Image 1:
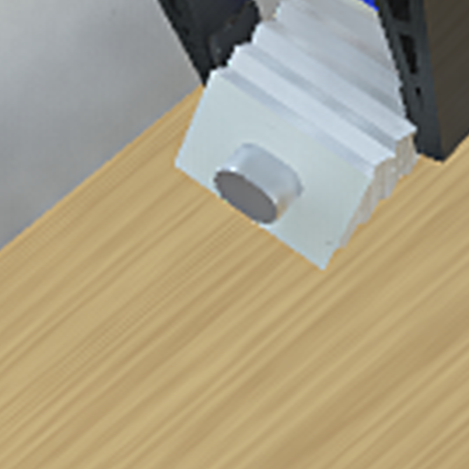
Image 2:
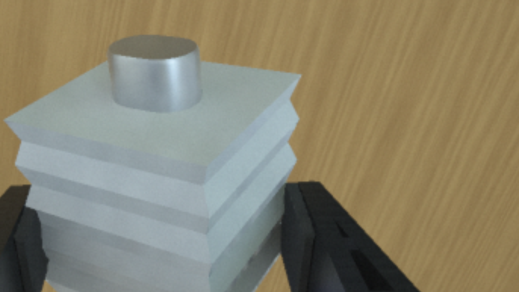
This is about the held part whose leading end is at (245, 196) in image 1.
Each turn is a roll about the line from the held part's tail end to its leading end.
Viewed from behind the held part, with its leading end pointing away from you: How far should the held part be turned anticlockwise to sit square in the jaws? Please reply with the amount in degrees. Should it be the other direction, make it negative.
-31
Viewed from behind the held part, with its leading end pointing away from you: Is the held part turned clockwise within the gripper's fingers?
No
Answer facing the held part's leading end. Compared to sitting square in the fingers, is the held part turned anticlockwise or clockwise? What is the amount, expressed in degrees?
Clockwise, 31°
